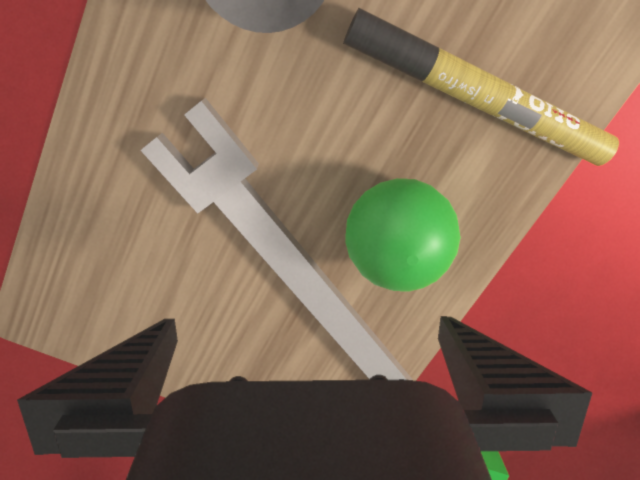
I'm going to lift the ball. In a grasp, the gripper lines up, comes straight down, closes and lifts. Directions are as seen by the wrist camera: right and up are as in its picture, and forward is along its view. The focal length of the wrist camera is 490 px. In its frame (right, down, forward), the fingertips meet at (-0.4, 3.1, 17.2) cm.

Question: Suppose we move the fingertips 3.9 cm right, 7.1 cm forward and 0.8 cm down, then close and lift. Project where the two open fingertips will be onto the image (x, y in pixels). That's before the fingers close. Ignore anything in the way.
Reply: (296, 320) and (481, 318)

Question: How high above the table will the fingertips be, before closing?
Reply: 4.0 cm

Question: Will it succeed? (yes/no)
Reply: no
